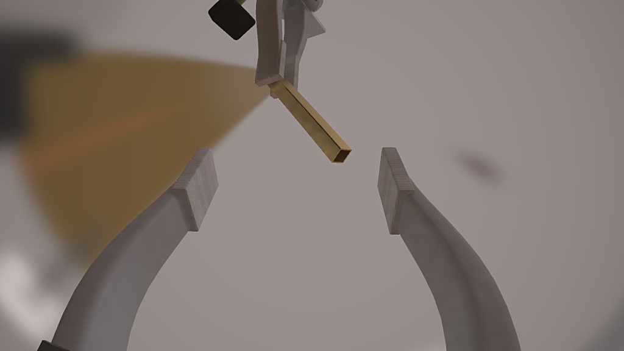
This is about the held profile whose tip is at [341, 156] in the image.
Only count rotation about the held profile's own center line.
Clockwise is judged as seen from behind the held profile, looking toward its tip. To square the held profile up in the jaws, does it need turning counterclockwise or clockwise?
counterclockwise

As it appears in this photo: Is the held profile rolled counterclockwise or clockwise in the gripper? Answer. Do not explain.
counterclockwise

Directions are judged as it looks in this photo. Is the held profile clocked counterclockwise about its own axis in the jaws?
yes

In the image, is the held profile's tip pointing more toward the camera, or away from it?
toward

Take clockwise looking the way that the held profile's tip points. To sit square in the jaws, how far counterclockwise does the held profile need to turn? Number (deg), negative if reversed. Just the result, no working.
23
